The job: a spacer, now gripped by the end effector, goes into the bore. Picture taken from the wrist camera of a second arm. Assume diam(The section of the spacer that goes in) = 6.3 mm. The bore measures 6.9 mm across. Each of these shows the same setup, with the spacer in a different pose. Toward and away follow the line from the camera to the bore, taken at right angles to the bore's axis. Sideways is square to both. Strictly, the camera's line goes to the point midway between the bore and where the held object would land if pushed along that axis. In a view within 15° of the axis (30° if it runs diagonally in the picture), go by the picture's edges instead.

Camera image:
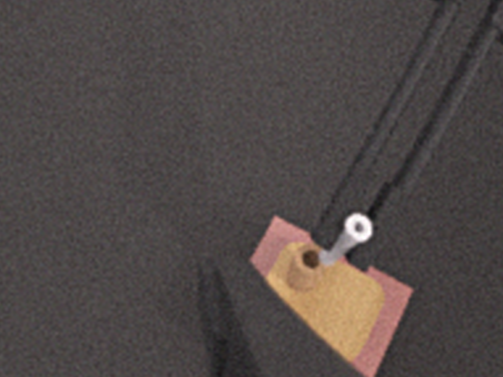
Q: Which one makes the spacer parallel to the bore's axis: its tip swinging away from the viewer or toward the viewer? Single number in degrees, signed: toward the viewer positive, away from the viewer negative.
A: +2.4
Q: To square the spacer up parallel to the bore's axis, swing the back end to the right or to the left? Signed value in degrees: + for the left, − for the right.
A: +9.1
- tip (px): (327, 256)
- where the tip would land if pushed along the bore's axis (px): (325, 260)

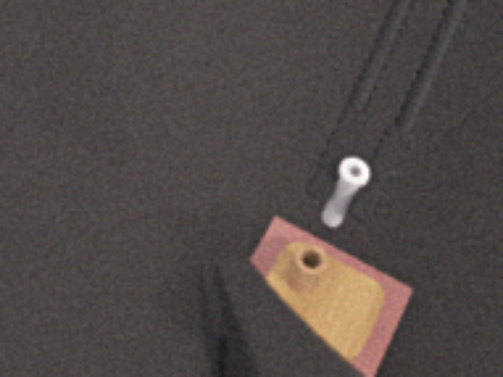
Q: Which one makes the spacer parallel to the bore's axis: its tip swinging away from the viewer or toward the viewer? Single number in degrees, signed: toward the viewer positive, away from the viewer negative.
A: 0.0
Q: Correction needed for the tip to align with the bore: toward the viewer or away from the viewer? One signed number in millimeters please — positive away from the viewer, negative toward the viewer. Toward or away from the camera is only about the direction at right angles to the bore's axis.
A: 0
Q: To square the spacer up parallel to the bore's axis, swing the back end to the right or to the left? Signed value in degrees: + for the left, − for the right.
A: 0.0
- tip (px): (331, 217)
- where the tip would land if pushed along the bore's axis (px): (311, 259)

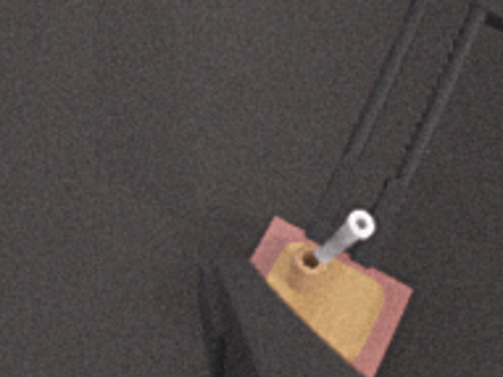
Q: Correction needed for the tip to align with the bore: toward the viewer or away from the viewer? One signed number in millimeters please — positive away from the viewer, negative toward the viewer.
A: +2
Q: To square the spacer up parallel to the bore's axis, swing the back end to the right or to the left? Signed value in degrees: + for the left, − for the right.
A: +12.5
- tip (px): (323, 254)
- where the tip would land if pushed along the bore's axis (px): (316, 266)

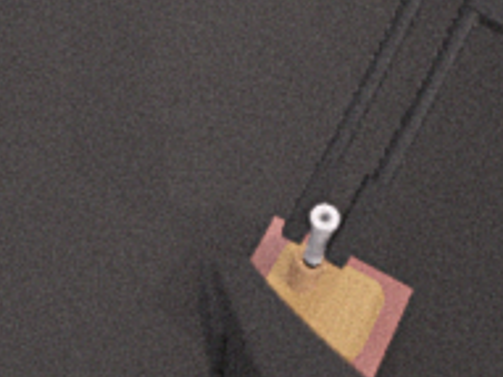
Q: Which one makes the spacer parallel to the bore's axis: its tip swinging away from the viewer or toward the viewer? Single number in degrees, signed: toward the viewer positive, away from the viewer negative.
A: +4.0
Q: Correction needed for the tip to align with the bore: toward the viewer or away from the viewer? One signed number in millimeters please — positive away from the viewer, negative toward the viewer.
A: +4
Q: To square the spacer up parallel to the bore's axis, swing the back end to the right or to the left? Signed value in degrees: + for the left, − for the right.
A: -4.4
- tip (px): (313, 255)
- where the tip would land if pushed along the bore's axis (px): (307, 267)

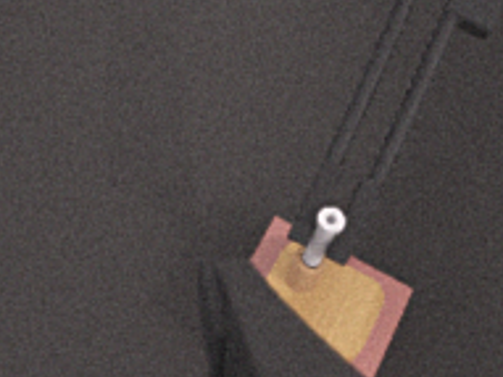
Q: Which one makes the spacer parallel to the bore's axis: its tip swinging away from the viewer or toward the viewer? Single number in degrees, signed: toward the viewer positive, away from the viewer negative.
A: 0.0
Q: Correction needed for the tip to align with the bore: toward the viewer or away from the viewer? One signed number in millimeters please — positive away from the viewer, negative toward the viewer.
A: 0
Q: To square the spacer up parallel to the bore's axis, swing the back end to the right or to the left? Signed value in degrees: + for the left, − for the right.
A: 0.0
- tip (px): (312, 258)
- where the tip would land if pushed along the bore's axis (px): (311, 258)

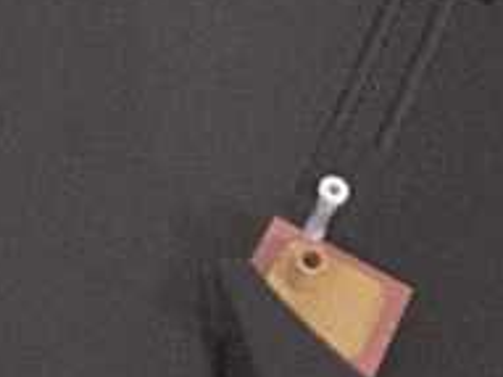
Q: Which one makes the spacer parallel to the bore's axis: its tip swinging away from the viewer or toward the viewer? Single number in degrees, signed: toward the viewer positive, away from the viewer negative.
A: +0.5
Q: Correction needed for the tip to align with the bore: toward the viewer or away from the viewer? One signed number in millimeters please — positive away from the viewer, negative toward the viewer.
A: 0
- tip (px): (313, 232)
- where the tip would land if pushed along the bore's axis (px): (303, 253)

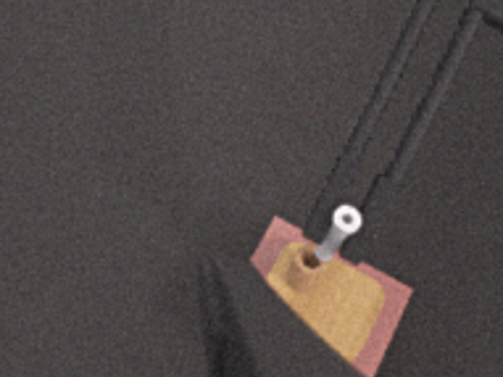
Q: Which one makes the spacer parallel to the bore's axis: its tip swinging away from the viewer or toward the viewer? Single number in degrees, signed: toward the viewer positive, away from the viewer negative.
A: +3.3
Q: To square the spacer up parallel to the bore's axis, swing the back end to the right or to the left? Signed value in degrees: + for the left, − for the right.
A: +3.3
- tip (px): (324, 252)
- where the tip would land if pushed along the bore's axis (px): (319, 261)
